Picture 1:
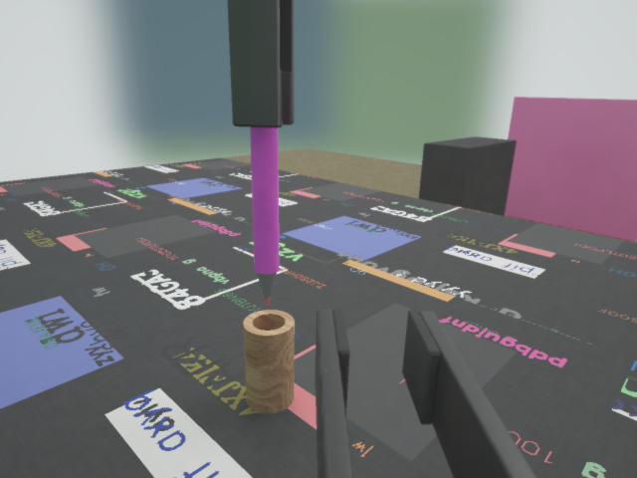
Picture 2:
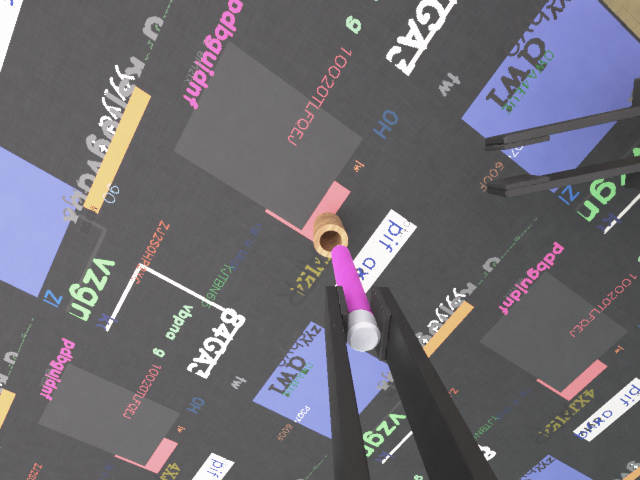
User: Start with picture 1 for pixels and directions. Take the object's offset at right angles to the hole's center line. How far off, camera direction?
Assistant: 3.5 mm too close to the camera.
